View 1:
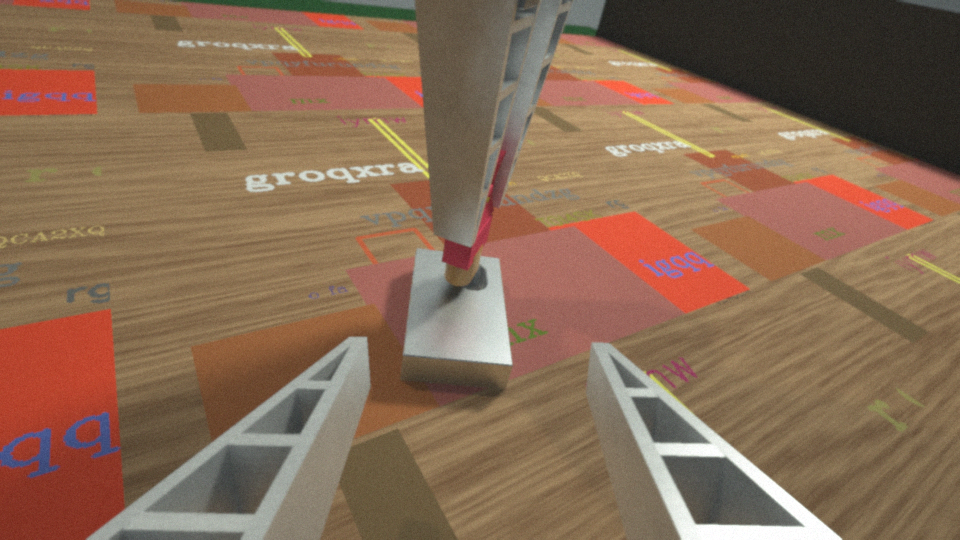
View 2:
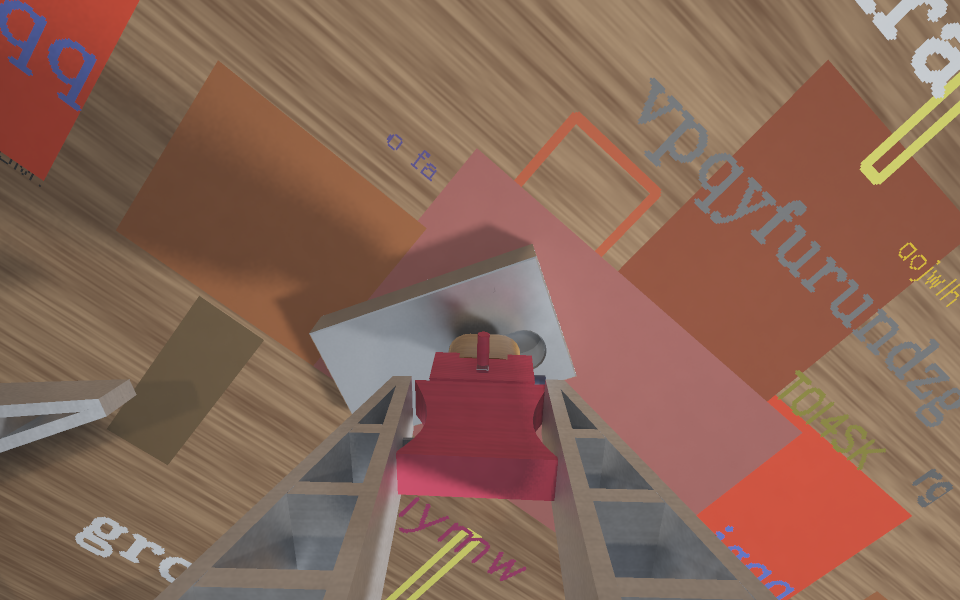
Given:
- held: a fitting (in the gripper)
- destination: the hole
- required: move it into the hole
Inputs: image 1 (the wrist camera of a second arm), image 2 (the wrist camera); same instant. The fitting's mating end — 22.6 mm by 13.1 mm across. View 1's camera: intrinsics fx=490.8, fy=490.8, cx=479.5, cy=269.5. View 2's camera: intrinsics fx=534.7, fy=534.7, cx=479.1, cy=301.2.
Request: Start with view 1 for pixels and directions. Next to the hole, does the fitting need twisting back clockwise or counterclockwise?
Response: counterclockwise

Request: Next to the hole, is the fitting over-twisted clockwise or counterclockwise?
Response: clockwise

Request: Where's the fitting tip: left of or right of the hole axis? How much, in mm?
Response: Left, 5.7 mm

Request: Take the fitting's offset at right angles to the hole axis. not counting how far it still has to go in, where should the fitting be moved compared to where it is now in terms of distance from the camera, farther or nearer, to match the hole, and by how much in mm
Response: farther, 7.2 mm

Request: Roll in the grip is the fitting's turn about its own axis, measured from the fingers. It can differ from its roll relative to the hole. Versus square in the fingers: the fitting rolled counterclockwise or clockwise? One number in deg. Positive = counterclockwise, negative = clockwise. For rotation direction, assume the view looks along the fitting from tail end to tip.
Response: 0.0
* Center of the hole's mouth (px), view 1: (472, 275)
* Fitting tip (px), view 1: (461, 272)
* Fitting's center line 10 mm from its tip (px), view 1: (464, 256)
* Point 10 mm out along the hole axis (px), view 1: (475, 258)
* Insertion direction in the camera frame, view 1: [-0.17, 0.80, 0.57]
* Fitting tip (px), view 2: (484, 351)
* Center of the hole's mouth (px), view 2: (509, 355)
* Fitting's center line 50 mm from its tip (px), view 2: (478, 452)
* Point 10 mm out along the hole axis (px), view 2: (510, 370)
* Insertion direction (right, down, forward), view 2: [0.01, -0.37, 0.93]
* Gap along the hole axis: 5.3 mm
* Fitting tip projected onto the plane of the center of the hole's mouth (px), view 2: (484, 344)
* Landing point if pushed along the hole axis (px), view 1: (459, 281)

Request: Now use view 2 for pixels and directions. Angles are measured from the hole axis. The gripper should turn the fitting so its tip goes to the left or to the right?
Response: So the tip goes to the left.

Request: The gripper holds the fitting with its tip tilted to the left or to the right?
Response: The tip is tilted to the right.
